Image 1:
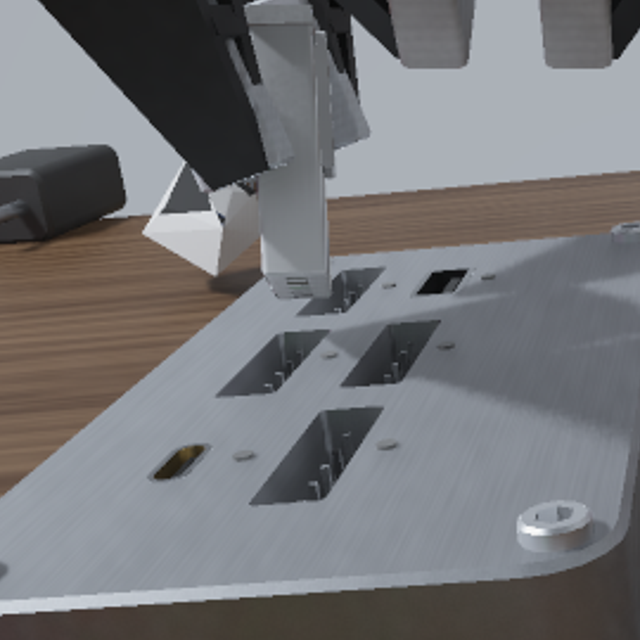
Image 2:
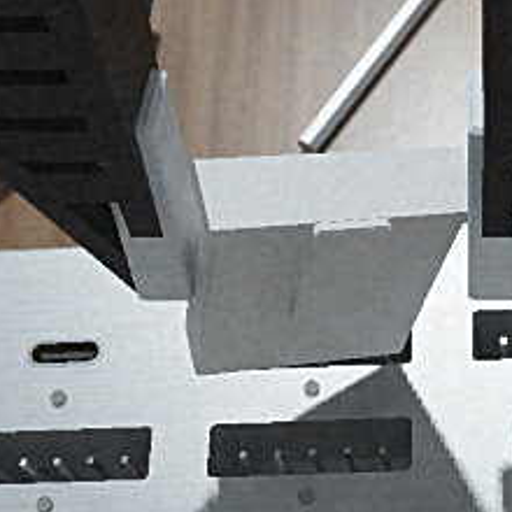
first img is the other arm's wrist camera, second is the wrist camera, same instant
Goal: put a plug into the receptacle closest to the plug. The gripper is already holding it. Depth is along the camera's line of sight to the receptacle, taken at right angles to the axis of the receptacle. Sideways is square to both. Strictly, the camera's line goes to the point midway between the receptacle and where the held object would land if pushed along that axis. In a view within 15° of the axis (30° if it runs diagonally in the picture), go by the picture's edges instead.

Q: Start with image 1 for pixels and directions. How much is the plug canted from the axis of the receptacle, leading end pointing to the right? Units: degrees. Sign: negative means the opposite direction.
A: -6
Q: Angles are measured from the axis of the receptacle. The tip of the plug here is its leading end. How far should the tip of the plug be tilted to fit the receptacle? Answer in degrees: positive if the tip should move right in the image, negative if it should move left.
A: +6°
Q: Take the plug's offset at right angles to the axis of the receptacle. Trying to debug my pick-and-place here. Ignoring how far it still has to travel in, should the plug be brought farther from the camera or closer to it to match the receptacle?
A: Farther
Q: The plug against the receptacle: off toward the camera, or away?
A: toward the camera
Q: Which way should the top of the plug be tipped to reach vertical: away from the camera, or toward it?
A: toward
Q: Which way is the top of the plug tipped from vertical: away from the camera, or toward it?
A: away
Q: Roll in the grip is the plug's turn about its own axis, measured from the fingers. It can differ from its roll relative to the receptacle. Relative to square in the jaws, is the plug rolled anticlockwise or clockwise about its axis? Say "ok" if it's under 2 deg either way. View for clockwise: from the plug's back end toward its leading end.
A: anticlockwise
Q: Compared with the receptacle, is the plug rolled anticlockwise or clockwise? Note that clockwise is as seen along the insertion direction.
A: anticlockwise
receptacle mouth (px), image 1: [276, 361]
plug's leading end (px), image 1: [300, 287]
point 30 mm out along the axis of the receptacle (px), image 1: [228, 104]
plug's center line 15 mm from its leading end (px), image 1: [292, 158]
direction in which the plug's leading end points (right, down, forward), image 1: [0.08, 1.00, -0.06]
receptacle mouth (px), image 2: [314, 342]
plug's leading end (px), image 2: [295, 339]
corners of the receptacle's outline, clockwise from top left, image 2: [218, 321], [413, 312], [413, 363], [214, 371]
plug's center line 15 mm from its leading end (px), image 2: [317, 268]
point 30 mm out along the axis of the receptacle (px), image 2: [251, 191]
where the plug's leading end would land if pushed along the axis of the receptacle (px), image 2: [311, 374]
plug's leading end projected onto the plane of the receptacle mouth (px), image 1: [313, 358]
